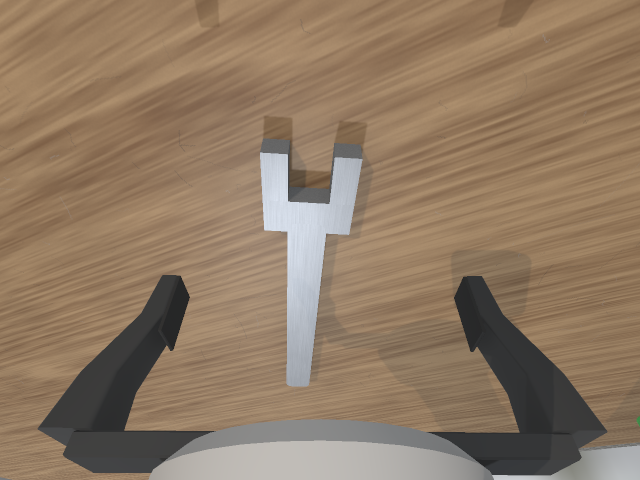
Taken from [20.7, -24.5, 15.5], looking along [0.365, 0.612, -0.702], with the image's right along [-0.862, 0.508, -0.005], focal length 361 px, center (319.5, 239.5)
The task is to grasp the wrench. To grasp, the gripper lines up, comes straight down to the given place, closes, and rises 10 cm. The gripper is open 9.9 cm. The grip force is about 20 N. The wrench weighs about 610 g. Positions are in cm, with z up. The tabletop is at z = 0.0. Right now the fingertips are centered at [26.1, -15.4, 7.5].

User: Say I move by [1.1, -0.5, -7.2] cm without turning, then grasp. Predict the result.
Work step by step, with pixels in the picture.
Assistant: Open fingertips: [201, 173] and [397, 173]
Their height above the table: 0.3 cm
Way in: clear.
The fingers overlap it by 1.0 cm from their tips.
Width at the pads: 4.7 cm
Once gripped, the pads press on it head-on.
Weight: about 610 g
Center of mass: [303, 295], 9.9 cm horizontally from the middle of where it's gripped
That's more twist than the pads can resist.
Answer: It swings in the fingers, since they grip too far from its center of mass.

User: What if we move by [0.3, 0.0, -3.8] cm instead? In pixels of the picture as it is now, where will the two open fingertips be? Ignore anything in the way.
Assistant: [203, 219] and [428, 220]

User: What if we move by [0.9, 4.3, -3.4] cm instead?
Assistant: [252, 282] and [446, 283]
